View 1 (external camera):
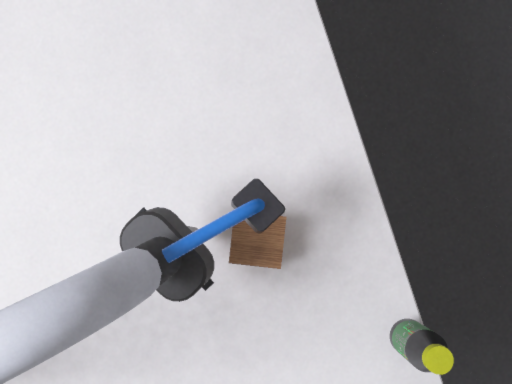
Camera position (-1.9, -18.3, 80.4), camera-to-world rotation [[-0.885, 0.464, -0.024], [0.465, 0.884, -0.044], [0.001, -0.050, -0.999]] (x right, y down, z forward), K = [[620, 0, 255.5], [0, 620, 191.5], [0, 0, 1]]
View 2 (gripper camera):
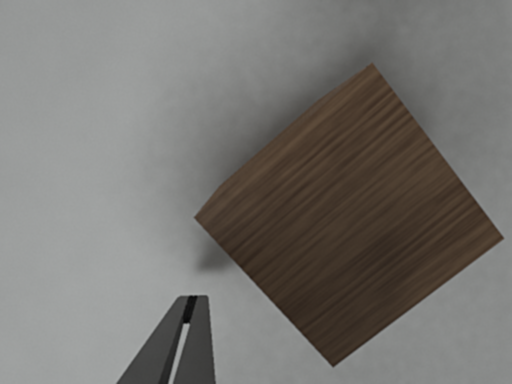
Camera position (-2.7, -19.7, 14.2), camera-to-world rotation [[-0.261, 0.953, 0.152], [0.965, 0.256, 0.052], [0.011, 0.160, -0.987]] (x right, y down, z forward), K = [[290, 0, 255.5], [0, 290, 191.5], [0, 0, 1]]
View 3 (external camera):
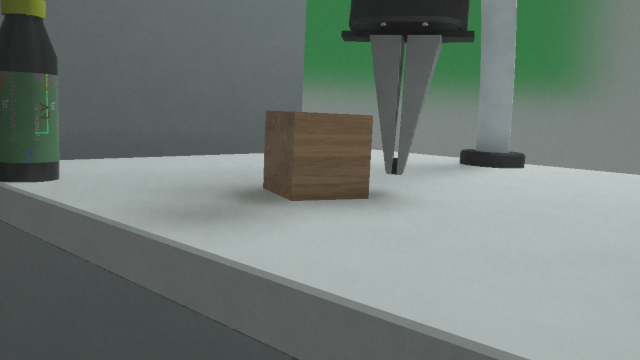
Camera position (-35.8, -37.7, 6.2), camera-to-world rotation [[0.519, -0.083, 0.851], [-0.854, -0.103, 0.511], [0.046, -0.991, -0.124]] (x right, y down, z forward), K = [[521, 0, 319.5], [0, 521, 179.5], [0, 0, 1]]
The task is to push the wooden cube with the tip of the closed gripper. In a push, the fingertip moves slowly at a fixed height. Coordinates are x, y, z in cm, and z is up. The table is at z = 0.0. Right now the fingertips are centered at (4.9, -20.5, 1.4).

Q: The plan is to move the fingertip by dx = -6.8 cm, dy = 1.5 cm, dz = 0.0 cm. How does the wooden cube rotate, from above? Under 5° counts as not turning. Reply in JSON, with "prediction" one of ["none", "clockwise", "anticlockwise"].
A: {"prediction": "clockwise"}
